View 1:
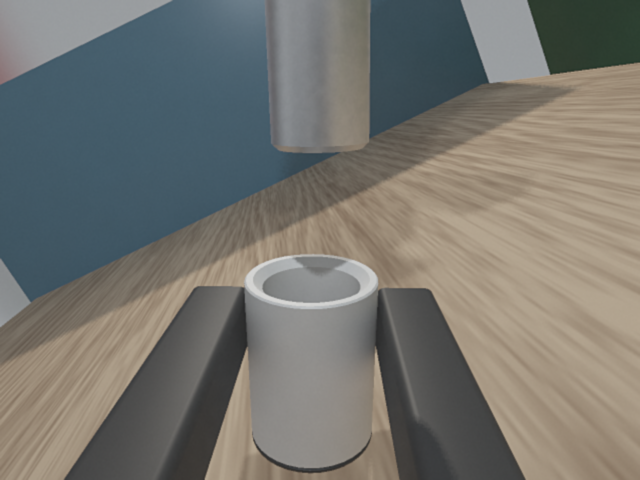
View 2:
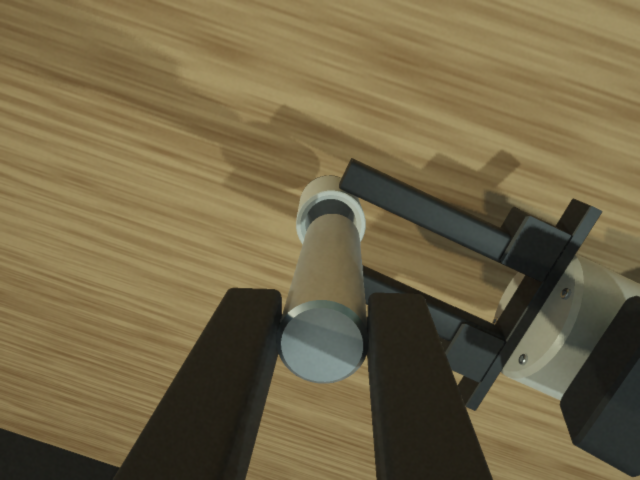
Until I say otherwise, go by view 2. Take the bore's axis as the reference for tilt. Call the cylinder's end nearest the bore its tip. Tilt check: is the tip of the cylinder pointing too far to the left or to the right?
right
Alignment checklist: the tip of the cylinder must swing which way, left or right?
left
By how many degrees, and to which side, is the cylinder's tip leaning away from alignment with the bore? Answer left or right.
3 degrees, right
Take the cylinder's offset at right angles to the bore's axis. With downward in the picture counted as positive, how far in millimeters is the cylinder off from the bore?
-2.1 mm
